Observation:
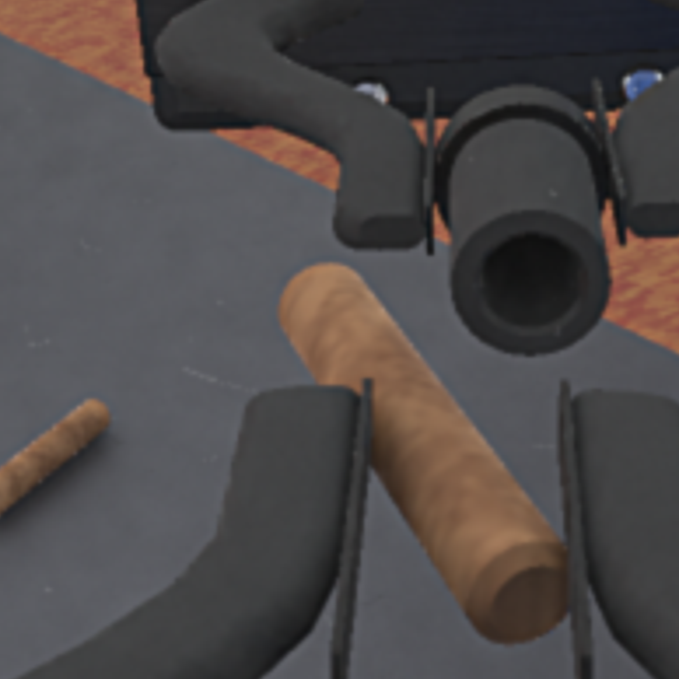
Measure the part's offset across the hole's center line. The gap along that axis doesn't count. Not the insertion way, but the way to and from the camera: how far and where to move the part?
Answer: 1 mm closer to the camera
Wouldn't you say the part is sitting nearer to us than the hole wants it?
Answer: No
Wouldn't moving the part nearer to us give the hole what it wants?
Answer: Yes
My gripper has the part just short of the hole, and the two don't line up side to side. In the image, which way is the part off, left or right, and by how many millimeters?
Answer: Left, 17 mm
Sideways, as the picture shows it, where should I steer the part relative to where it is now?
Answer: Further right
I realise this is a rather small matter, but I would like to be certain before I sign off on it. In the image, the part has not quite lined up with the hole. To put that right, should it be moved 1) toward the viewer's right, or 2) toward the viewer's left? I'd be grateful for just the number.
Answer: 1
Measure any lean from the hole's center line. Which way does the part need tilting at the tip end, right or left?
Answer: Right
